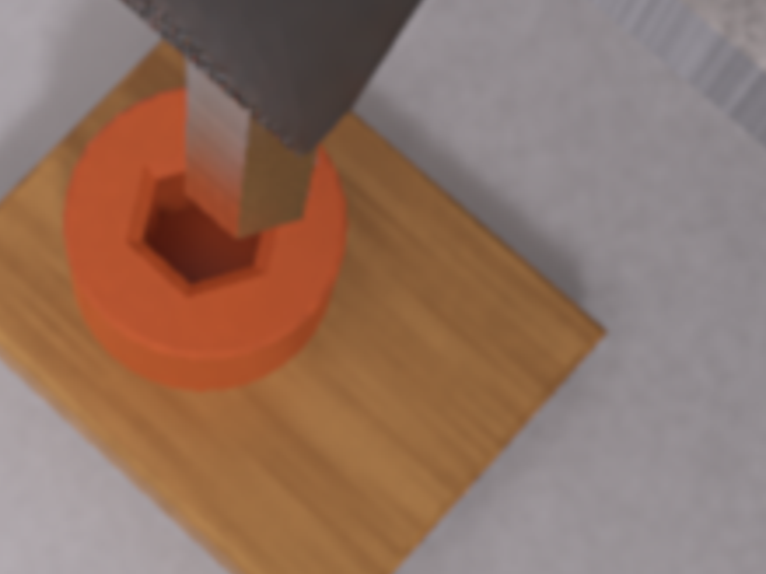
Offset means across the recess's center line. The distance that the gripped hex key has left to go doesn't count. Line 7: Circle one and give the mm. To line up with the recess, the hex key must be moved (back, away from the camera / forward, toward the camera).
Back, away from the camera, 1.4 mm
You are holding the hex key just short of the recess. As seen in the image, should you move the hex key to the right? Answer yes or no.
No
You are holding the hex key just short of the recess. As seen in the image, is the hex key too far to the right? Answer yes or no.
Yes
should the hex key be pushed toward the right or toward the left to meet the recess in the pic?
toward the left
